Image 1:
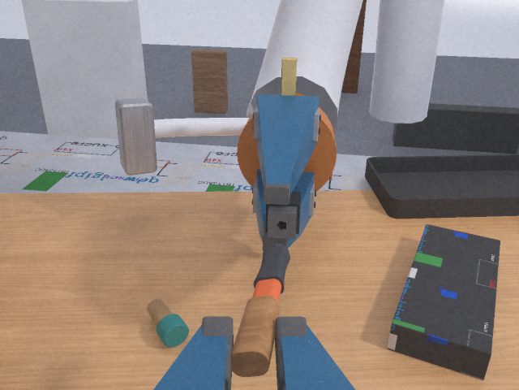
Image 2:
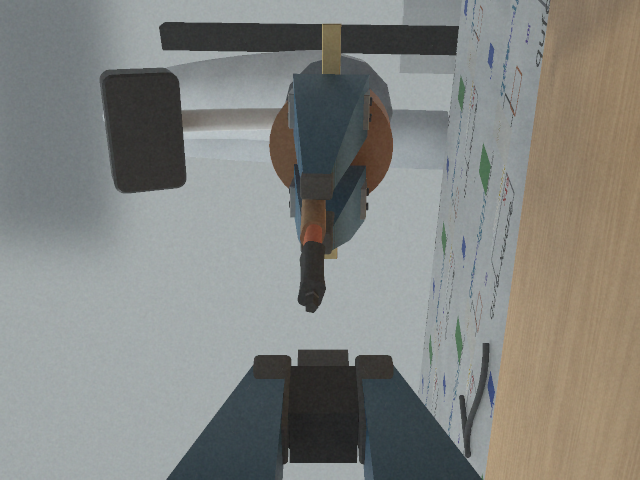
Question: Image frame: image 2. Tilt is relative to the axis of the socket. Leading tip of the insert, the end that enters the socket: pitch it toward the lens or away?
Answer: Toward the lens

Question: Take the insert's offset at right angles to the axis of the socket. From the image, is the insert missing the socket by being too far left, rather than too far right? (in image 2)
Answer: Yes

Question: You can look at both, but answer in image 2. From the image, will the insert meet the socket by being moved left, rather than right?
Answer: No

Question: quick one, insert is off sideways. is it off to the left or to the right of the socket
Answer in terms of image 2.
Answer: to the left
